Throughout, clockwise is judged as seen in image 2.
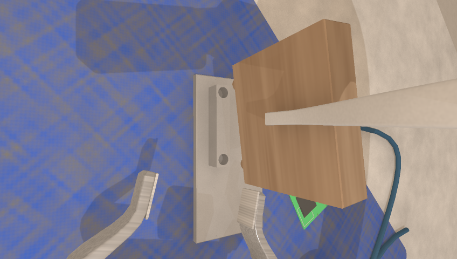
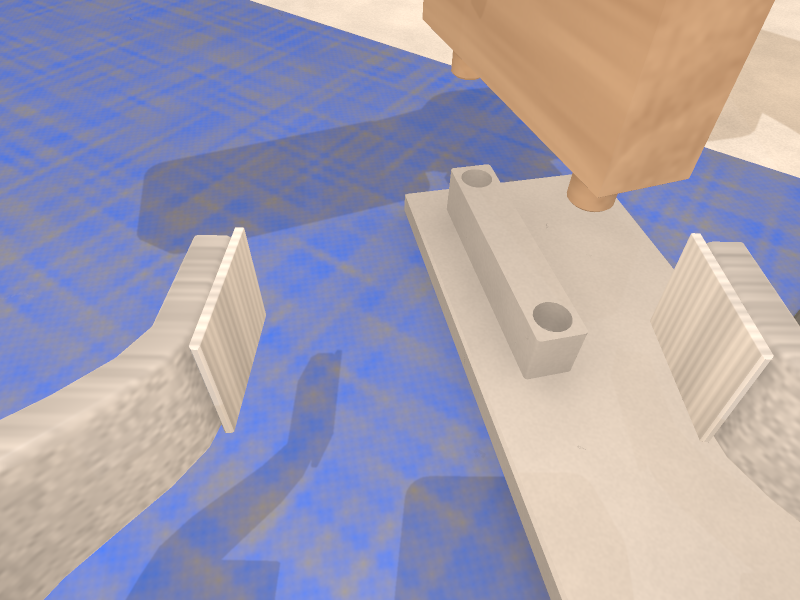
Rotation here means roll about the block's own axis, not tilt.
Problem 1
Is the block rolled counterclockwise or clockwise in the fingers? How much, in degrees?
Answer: 4° counterclockwise
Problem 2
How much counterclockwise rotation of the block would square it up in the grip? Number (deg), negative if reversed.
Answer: -4
